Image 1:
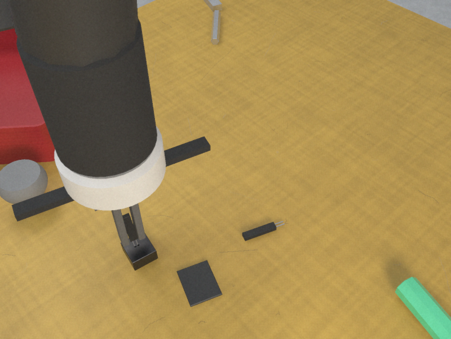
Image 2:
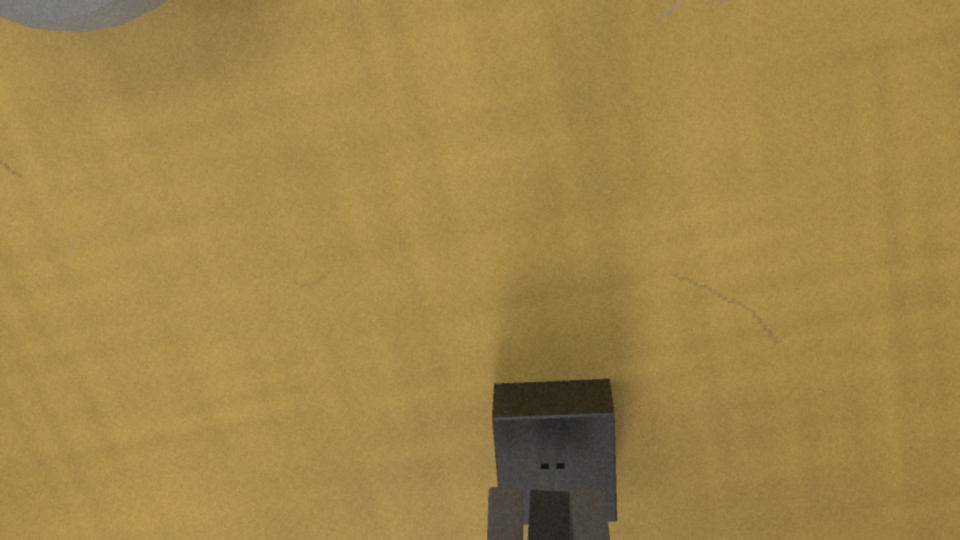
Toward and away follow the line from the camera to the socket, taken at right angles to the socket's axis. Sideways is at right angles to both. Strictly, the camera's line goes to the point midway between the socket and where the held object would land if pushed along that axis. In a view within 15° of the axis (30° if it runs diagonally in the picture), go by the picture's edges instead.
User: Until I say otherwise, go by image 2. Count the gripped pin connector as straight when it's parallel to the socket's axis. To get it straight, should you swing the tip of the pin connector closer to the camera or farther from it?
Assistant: closer
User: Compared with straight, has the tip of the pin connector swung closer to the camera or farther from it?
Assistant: farther
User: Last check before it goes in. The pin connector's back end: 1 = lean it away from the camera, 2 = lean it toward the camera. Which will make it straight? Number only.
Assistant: 1
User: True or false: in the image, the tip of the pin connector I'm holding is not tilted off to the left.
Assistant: True
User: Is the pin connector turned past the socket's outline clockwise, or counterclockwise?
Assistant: clockwise
